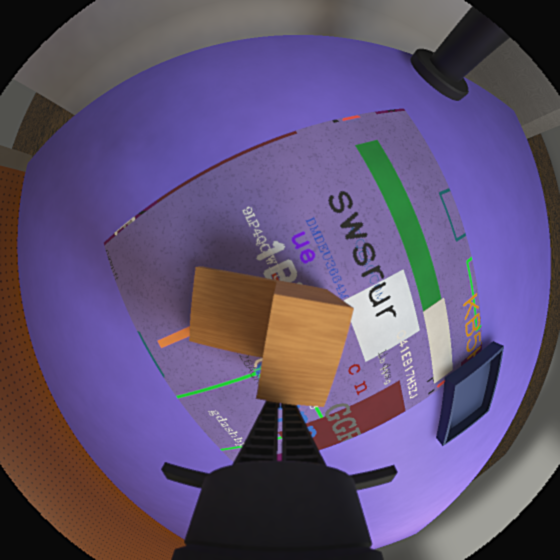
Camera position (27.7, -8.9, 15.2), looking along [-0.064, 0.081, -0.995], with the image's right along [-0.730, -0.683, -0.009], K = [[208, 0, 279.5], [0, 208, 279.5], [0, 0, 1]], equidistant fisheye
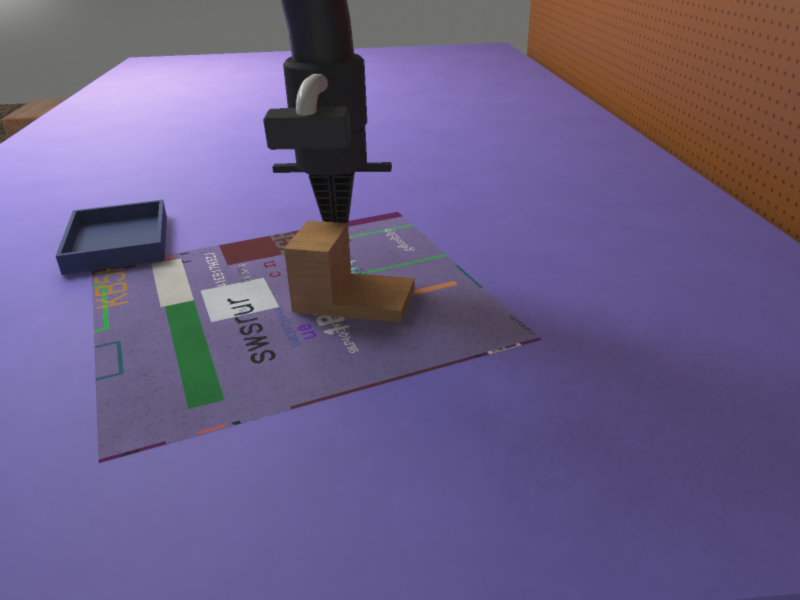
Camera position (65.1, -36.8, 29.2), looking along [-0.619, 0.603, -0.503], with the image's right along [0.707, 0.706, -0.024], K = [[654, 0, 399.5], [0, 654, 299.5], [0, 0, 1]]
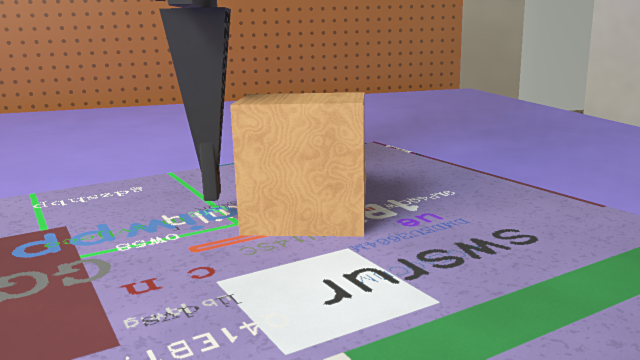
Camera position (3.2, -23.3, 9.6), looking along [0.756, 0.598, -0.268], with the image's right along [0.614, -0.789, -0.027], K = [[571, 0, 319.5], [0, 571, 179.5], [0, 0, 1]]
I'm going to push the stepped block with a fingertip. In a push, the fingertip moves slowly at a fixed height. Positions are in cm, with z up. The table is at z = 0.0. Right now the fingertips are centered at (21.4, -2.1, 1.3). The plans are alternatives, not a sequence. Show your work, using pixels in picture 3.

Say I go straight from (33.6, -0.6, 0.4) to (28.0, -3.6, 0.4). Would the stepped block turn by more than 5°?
Center of mass: (306, 167)
Path: (335, 159) to (318, 185)
Looking along the push, its line passes 0.2 cm right of the center of mass.
That leaves almost no lever to turn it.
Answer: No

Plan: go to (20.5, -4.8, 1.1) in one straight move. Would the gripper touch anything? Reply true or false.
Path of the gripper's tip: (212, 196) to (237, 213)
Height above the table: 1.3 cm to 1.1 cm
After 1.2 cm, a finger hits the stepped block at (231, 104).
Answer: true

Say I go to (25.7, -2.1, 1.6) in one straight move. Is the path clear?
Path of the gripper's tip: (212, 196) to (270, 170)
Height above the table: 1.3 cm to 1.6 cm
After 1.5 cm, a finger hits the stepped block at (242, 97).
Answer: No
